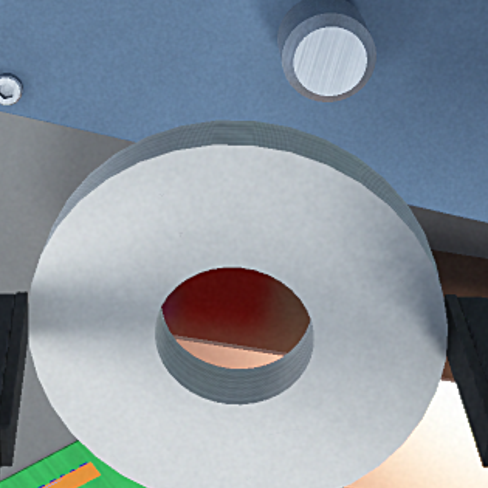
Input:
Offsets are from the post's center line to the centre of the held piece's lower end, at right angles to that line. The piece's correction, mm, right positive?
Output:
21.1 mm

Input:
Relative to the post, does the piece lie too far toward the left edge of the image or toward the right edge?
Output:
It lies too far toward the left edge.

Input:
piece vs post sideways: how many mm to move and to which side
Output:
21.1 mm, right

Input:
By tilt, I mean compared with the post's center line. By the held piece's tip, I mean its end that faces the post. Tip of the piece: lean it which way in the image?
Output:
Left

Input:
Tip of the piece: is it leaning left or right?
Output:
Right.

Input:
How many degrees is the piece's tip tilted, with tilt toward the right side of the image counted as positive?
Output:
4°

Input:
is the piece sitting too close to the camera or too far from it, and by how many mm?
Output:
too far from the camera, 5.4 mm
